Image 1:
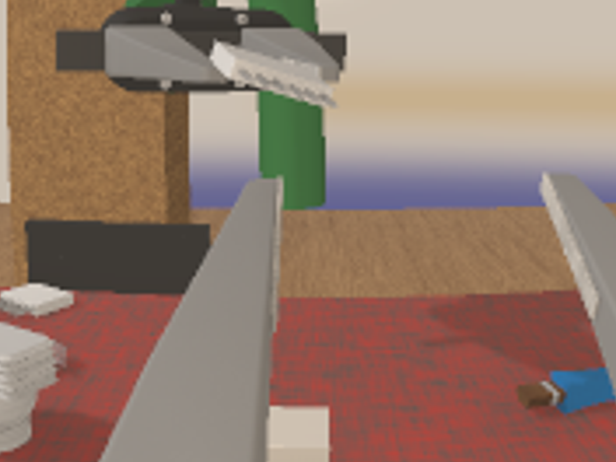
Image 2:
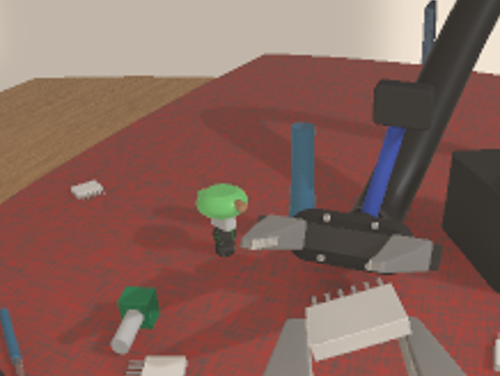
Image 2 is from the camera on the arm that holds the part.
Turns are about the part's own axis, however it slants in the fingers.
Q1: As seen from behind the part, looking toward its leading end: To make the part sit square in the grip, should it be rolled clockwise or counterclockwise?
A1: clockwise

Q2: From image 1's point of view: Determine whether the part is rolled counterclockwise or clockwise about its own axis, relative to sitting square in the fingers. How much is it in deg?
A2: 16.9 deg clockwise

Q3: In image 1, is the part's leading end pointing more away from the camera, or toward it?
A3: toward
